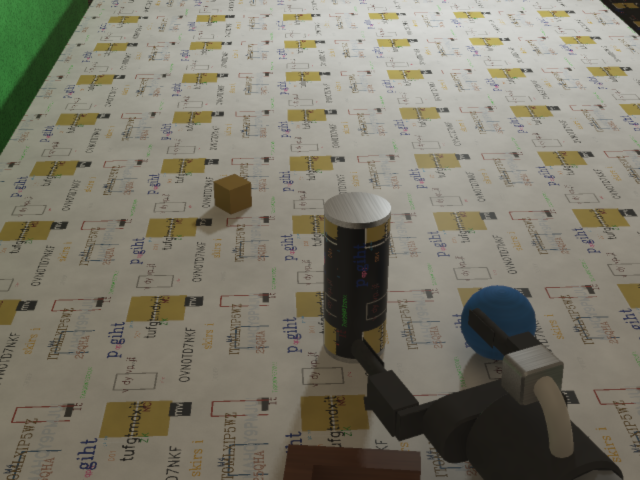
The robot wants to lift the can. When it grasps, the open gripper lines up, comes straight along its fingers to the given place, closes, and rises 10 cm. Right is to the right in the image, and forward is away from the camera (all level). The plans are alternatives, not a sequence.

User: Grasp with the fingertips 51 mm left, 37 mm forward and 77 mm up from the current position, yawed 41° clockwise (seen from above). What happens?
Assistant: It slips out as the fingers close.

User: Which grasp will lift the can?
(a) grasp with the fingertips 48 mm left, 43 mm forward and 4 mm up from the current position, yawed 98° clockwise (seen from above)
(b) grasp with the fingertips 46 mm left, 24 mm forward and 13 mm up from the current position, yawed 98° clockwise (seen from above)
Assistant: (a)

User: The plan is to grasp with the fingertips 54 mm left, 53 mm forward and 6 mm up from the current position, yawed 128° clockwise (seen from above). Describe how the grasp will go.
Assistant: It's held firmly, and lifts cleanly.

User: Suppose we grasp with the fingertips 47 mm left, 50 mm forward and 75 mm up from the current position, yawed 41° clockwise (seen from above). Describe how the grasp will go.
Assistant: It's held firmly, and lifts cleanly.

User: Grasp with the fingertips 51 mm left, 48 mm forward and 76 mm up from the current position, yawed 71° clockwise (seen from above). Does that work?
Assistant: Yes

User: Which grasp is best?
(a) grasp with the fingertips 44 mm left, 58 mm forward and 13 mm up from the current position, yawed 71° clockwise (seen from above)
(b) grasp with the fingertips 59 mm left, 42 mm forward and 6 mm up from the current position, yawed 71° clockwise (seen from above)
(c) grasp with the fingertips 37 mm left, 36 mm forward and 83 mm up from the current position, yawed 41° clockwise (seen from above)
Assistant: (a)
